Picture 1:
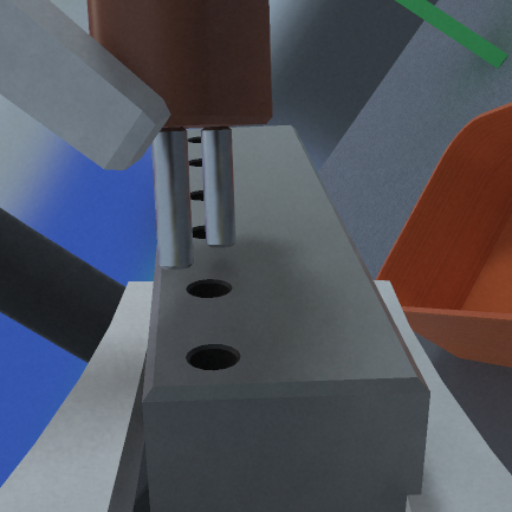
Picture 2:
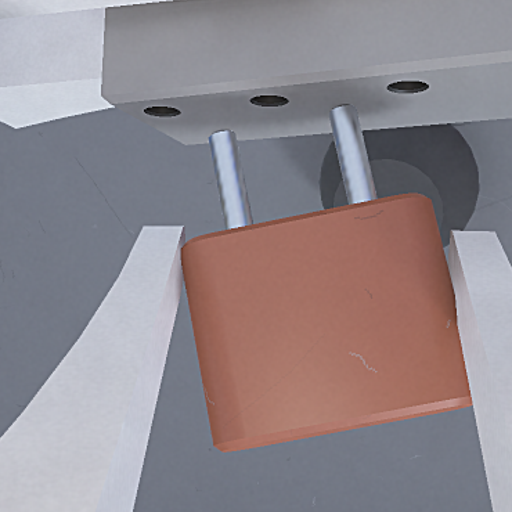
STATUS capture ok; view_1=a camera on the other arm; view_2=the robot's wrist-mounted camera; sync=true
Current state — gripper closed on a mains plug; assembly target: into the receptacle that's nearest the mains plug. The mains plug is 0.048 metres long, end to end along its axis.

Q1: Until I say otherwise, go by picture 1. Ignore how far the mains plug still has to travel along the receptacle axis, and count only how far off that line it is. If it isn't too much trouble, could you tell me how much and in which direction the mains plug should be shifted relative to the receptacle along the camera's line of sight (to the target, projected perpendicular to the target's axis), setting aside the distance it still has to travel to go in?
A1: 12 mm toward the camera

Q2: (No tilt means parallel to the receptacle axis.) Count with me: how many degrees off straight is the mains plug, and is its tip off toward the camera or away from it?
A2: 14 degrees, toward the camera.

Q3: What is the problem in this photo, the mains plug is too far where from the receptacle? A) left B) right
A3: A

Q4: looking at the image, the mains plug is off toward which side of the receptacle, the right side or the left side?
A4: the left side

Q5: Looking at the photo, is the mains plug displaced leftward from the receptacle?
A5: Yes
